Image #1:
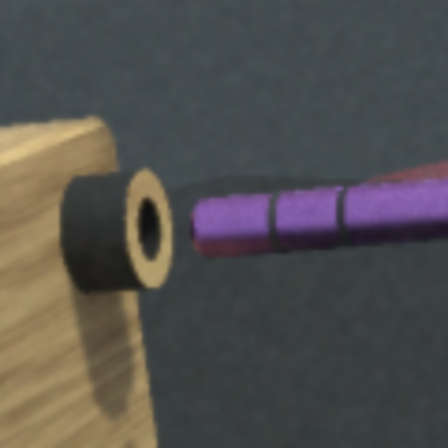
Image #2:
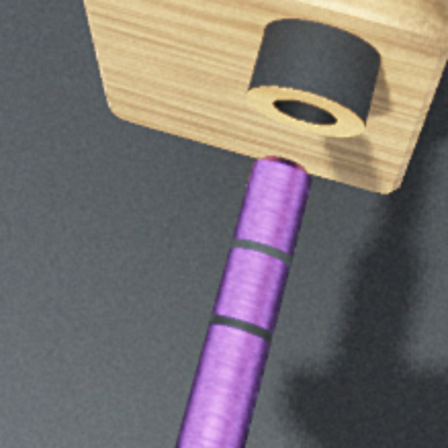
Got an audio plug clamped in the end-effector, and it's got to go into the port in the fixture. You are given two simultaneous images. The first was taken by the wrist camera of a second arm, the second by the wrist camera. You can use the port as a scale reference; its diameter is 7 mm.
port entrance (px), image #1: x=149, y=229
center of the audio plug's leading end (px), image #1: x=197, y=229
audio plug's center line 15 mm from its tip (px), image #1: x=331, y=218
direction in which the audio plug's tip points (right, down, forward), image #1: [-0.95, 0.10, 0.31]
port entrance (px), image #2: x=304, y=112
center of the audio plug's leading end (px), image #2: x=284, y=163
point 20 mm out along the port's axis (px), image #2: x=254, y=304
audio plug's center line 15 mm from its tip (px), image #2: x=246, y=310
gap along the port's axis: 5.7 mm
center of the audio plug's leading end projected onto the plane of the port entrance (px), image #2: x=298, y=111
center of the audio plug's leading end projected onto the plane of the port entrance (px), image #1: x=147, y=233
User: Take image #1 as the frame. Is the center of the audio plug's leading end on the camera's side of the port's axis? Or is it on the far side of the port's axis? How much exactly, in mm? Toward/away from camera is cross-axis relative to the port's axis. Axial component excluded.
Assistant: 0.6 mm to the camera's side
